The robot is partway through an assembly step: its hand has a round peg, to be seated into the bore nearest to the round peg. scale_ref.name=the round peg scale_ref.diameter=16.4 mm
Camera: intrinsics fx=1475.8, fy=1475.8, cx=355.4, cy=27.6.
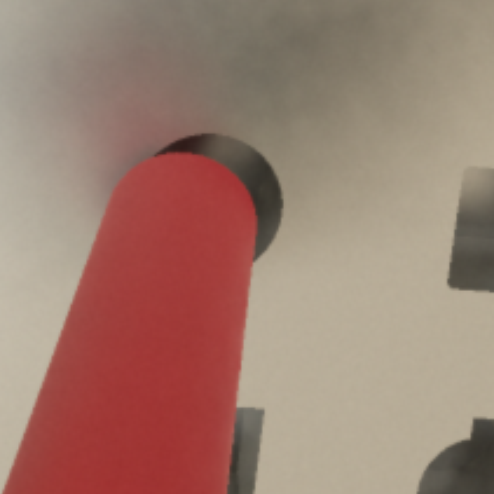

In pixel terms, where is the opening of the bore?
[207, 207]

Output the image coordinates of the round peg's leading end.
[181, 223]

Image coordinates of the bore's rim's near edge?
[200, 134]

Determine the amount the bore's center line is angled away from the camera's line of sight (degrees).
18

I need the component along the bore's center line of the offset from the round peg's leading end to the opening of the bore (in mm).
1.4

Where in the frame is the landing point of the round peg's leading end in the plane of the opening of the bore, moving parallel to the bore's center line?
[180, 219]

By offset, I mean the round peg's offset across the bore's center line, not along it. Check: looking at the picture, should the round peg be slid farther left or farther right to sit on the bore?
Farther right

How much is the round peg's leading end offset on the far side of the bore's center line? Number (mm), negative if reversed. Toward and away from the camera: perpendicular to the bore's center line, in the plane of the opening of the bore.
1.1

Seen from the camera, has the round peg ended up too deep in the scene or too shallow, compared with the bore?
Too deep

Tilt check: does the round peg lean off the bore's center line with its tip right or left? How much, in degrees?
7 degrees right

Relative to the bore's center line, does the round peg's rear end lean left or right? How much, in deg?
7 degrees left

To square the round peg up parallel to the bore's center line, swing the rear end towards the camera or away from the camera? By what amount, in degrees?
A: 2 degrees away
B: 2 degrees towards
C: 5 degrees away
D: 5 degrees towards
D

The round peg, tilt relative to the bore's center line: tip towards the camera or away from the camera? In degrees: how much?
5 degrees towards
